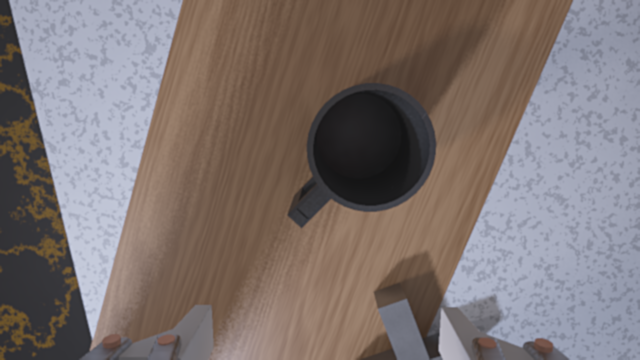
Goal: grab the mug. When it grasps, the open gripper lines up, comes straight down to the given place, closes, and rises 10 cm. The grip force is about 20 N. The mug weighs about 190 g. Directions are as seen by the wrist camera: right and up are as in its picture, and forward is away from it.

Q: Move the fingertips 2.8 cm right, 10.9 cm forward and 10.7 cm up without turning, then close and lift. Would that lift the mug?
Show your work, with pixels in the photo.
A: Open fingertips: (305, 87) and (432, 87)
Their height above the table: 5.5 cm
Way in: clear.
The fingers overlap it by 3.4 cm from their tips.
They meet a corner or a slope.
That's too steep for friction to hold.
Answer: No

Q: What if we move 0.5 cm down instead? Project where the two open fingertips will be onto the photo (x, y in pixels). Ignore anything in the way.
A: (212, 340) and (440, 342)
